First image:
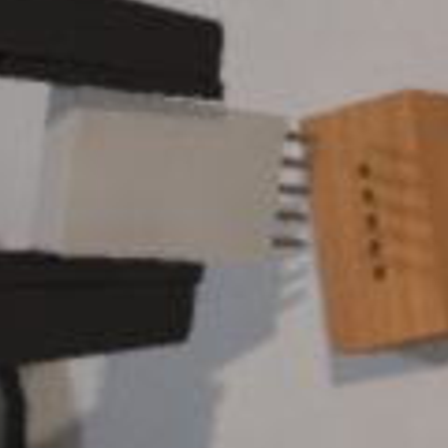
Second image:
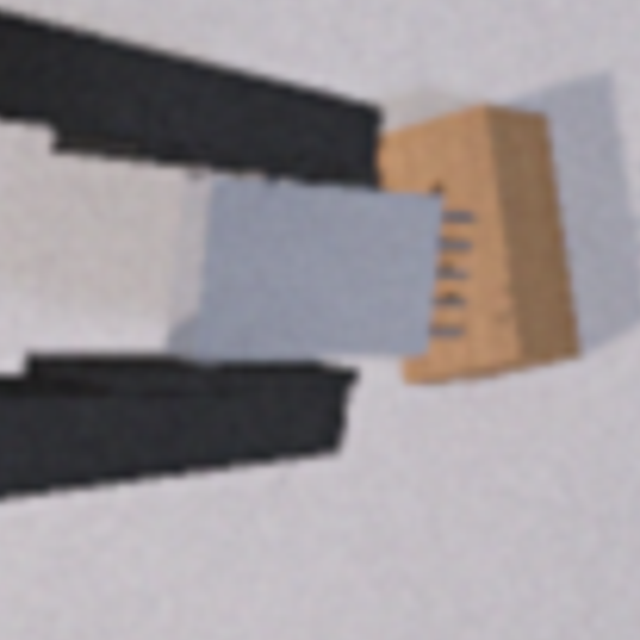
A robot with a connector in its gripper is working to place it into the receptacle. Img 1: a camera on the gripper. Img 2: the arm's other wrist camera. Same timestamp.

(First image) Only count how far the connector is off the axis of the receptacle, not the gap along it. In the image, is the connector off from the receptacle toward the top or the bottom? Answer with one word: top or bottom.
top
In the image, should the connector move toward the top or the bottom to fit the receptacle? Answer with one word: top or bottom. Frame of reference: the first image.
bottom
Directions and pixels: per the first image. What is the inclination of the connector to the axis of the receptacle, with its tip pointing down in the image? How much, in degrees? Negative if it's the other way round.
+1
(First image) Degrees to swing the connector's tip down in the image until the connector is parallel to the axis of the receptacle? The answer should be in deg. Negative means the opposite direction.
-1
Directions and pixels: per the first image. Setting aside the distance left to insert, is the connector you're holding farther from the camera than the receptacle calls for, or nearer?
Farther
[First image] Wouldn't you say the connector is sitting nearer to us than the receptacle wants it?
No
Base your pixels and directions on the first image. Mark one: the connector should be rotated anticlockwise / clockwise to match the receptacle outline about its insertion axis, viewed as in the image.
anticlockwise
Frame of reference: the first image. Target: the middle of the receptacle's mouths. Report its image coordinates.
(370, 222)
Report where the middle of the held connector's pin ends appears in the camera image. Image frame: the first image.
(307, 191)
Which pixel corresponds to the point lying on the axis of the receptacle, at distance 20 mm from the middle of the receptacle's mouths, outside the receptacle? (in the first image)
(239, 217)
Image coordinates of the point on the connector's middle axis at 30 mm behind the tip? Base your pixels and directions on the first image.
(87, 171)
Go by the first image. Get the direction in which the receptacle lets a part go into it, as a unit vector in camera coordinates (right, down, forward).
[0.50, 0.09, 0.86]
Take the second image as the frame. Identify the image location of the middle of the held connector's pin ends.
(466, 274)
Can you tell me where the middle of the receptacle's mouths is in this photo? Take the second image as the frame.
(443, 244)
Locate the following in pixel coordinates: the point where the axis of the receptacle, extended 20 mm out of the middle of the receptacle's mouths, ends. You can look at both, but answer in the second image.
(293, 231)
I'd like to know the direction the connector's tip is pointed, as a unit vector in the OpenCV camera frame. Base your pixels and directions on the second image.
[0.50, 0.07, 0.86]
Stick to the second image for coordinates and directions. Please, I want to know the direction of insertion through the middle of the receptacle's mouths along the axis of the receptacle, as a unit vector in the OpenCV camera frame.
[0.51, 0.09, 0.86]
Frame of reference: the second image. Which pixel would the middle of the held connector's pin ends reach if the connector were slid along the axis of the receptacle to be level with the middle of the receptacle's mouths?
(488, 276)
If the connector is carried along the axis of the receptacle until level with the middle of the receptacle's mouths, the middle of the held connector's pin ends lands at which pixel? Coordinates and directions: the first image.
(327, 192)
